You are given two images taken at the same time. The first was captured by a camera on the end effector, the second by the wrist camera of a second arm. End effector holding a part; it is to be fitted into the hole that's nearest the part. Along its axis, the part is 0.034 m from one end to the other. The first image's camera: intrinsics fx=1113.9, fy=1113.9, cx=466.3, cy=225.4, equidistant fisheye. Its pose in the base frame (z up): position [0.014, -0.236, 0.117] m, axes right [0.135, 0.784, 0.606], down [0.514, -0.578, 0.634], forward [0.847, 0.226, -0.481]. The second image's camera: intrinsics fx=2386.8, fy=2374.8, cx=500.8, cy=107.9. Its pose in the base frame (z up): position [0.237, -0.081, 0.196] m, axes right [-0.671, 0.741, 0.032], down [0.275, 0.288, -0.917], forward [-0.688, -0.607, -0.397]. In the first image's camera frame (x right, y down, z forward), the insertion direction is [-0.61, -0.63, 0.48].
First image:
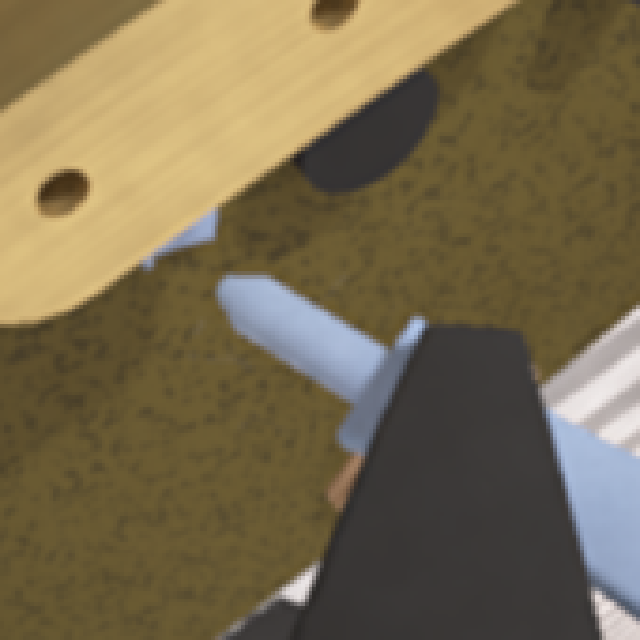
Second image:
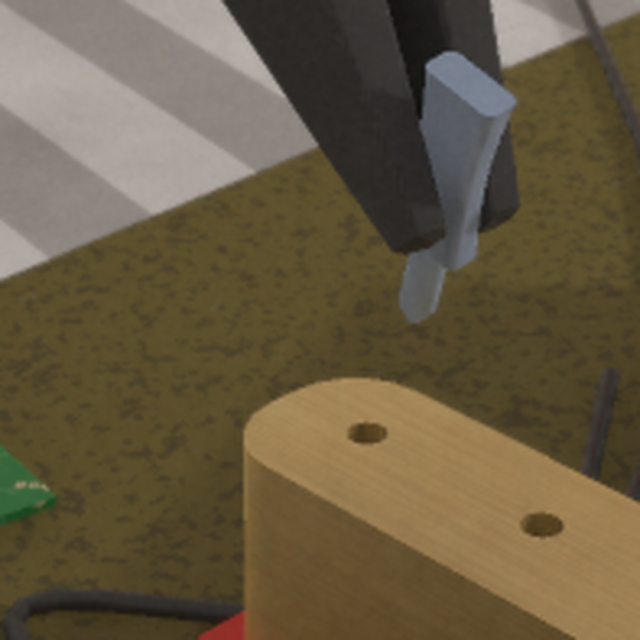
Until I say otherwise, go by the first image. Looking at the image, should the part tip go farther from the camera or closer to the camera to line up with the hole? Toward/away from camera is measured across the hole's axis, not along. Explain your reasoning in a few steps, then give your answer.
The first image: tip at [224, 286], hole at [62, 193]
The second image: tip at [414, 317], hole at [366, 433]
Let g be the gap along the axis, d the offset away from the first image's camera, and s the offset to the right in the first image
s ≈ 5.8 mm
In the first image it looks 10.9 mm out along the axis: 0.73 g + 0.68 d - 0.03 s = 10.9
In the second image it looks 12.2 mm out along the axis: 0.85 g - 0.36 d - 0.37 s = 12.2
Solving: g = 16.3 mm, d = -1.3 mm
Final answer: farther
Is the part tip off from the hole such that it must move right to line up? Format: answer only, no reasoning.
no
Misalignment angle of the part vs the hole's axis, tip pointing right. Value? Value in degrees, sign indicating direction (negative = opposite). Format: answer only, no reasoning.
-20
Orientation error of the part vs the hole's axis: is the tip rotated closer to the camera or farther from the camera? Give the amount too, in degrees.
closer, 8°
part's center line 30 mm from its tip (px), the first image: [622, 524]
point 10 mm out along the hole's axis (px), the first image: [118, 282]
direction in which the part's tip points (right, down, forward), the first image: [-0.85, -0.47, 0.25]
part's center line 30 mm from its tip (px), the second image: [463, 116]
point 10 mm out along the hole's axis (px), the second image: [367, 353]
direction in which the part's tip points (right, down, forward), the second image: [-0.18, 0.72, 0.67]
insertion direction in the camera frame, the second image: [-0.03, 0.92, 0.40]
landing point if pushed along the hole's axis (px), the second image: [411, 449]
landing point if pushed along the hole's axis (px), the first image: [120, 141]
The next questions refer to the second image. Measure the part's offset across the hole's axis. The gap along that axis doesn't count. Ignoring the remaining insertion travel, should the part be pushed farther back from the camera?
Yes.
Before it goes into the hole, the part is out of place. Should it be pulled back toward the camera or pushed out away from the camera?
Pushed out
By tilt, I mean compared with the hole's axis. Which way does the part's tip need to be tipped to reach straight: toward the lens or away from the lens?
Toward the lens, by 20°.
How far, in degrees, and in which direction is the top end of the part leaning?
8° to the right
